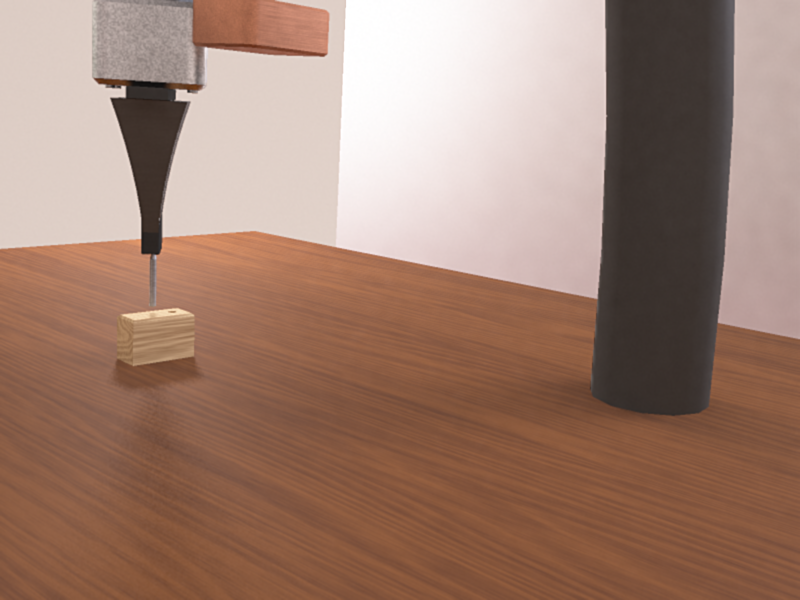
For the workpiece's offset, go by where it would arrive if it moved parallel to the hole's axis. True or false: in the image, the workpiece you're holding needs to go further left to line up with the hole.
False
